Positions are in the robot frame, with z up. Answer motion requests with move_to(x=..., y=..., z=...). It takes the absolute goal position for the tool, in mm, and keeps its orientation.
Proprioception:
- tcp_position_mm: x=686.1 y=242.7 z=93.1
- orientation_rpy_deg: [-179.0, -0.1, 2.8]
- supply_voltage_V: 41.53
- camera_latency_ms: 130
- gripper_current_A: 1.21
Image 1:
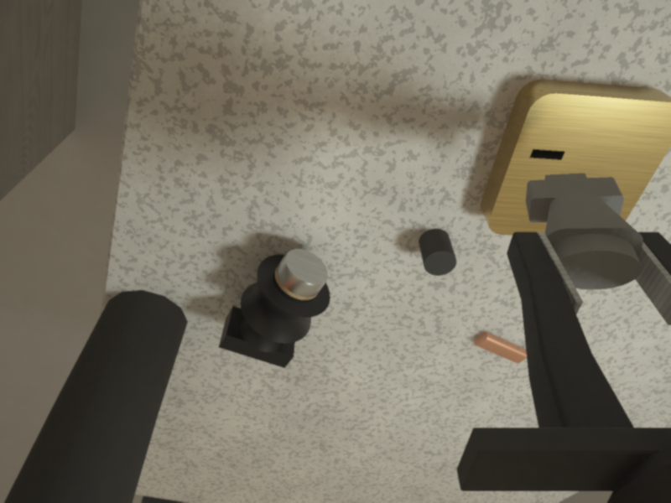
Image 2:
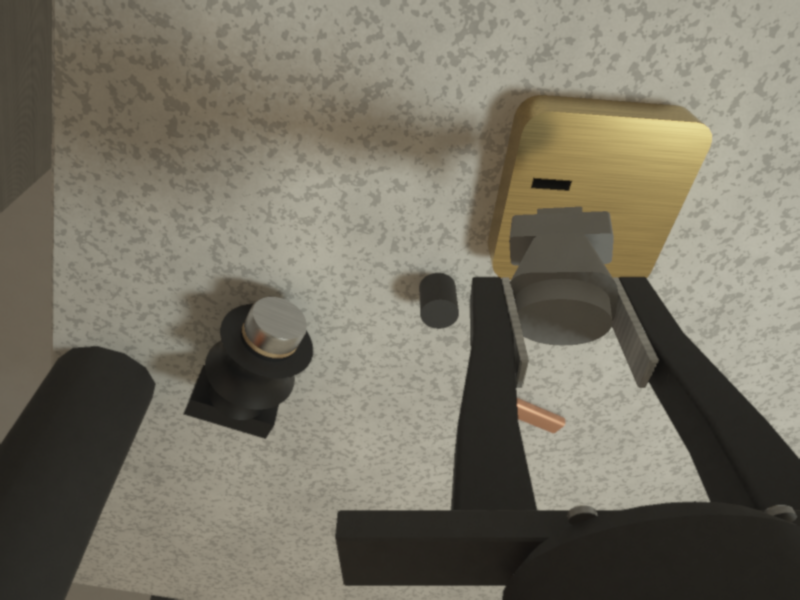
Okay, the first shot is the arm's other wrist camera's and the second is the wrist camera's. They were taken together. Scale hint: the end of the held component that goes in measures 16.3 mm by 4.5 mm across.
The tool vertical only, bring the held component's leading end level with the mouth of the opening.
move_to(x=686.1, y=242.7, z=64.9)
